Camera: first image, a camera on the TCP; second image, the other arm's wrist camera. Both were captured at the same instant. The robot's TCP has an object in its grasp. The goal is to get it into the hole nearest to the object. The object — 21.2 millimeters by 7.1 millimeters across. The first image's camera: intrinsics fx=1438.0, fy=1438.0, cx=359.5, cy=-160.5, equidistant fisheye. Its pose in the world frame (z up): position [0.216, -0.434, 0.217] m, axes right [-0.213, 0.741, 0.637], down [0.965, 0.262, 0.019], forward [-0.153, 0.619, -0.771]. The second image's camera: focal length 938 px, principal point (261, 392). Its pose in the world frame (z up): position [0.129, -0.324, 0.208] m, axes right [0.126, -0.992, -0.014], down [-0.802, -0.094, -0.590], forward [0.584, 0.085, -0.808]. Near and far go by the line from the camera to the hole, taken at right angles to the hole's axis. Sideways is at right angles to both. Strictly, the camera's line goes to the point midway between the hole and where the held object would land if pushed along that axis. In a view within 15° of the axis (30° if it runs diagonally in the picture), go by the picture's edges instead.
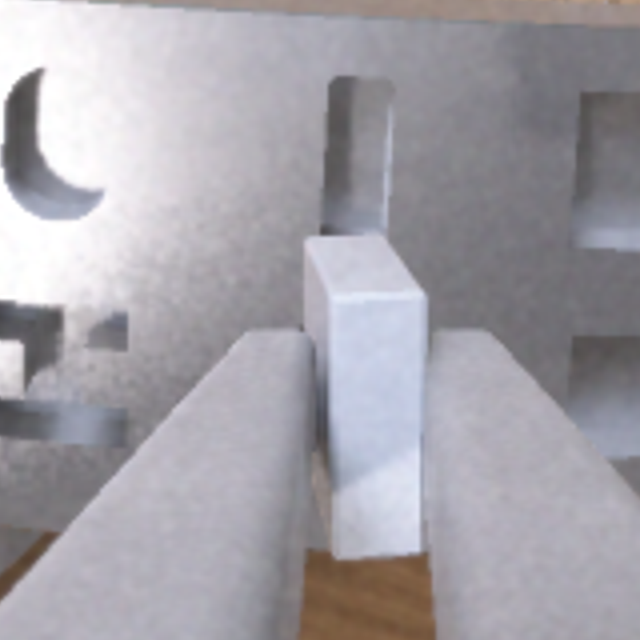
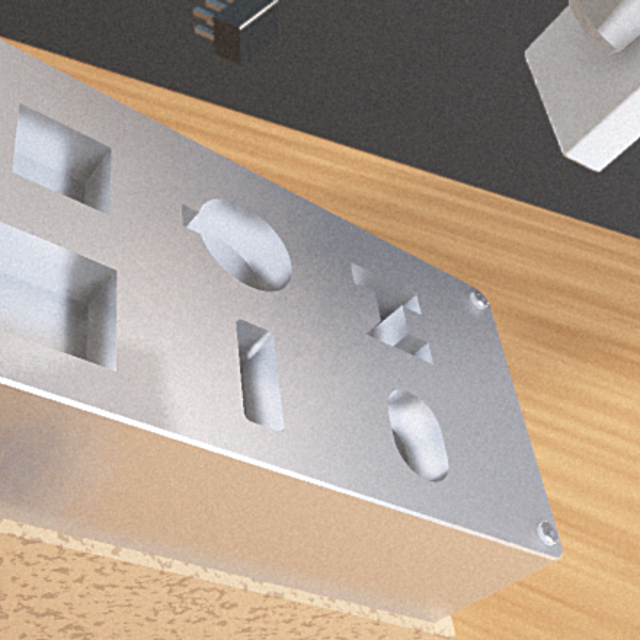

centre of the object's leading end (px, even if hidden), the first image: (345, 352)
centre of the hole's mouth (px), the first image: (357, 163)
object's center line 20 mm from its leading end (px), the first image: (378, 429)
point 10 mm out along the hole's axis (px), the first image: (360, 179)
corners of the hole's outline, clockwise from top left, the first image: (329, 75), (395, 78), (385, 248), (319, 245)
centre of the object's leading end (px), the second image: (558, 111)
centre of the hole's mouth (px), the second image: (259, 373)
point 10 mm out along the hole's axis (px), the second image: (294, 343)
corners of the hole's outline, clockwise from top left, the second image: (235, 316), (273, 332), (284, 433), (244, 419)
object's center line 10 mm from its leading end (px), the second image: (615, 57)
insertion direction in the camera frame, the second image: [-0.59, 0.51, 0.62]
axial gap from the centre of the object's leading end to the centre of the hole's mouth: 66.0 mm
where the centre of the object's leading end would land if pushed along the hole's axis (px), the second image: (272, 364)
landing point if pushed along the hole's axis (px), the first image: (330, 186)
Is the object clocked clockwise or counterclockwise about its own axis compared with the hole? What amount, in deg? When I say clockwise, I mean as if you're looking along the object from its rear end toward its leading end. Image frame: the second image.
counterclockwise, 3 degrees
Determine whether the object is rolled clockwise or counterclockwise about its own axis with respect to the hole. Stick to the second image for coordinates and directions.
counterclockwise
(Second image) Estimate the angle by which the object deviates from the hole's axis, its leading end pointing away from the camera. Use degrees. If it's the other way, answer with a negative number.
5
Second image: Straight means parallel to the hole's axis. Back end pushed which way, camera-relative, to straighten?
Away from the camera.
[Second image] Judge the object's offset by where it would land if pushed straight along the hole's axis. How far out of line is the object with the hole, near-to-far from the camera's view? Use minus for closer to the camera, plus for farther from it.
+4.7 mm
